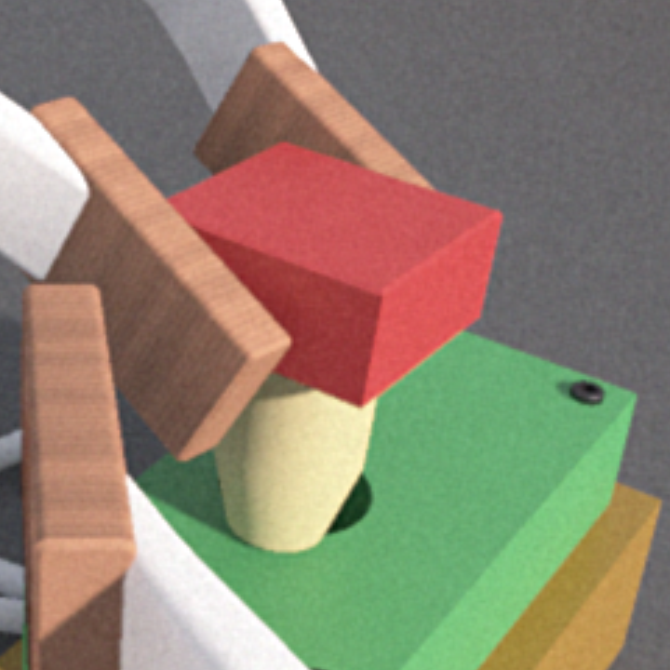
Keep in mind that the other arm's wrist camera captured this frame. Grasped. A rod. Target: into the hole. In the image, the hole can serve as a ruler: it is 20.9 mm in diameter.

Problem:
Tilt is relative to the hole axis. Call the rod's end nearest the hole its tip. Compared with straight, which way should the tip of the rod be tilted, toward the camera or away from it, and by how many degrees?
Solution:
Away from the camera, 4°

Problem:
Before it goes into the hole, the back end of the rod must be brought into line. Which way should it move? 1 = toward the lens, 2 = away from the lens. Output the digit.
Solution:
1

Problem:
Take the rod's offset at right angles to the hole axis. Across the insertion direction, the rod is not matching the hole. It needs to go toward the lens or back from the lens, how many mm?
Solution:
Back from the lens, 9 mm.

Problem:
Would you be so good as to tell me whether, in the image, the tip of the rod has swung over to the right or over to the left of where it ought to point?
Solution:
It has swung 2° over to the left.

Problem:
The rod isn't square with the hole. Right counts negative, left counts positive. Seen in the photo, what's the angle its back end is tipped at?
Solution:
-2°
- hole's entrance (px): (294, 487)
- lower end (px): (275, 522)
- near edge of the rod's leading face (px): (271, 550)
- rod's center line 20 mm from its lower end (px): (296, 392)
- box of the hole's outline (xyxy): [218, 442, 372, 536]
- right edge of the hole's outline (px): (372, 498)
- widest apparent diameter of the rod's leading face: 97 px
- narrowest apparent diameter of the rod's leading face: 54 px
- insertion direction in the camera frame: [0.00, 0.87, 0.49]
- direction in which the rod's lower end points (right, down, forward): [-0.05, 0.89, 0.45]
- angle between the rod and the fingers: 65°

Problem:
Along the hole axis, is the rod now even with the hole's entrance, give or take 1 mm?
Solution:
yes
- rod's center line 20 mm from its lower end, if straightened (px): (289, 396)
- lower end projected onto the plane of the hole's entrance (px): (274, 526)
